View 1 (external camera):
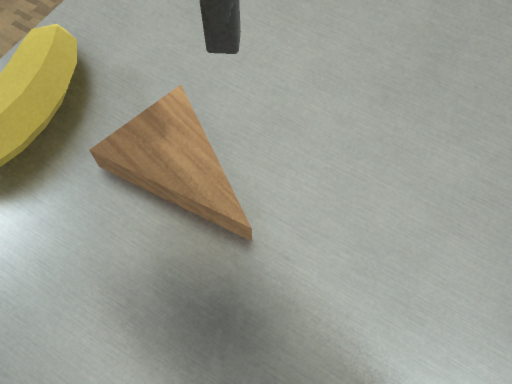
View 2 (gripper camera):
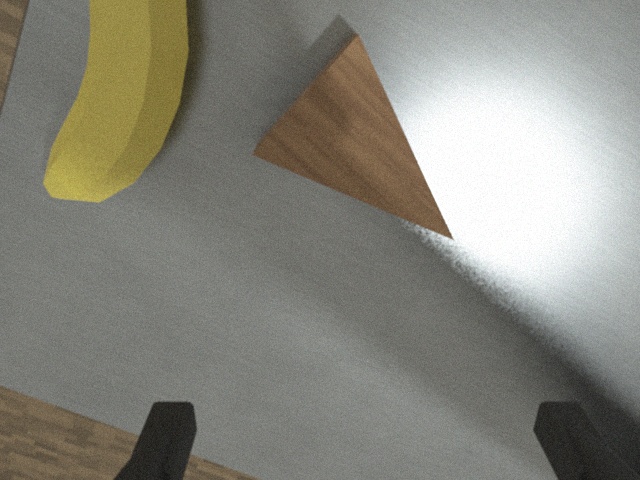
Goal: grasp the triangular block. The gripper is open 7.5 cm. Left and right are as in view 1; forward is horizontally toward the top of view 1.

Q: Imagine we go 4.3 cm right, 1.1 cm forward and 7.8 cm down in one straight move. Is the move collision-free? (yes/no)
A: yes
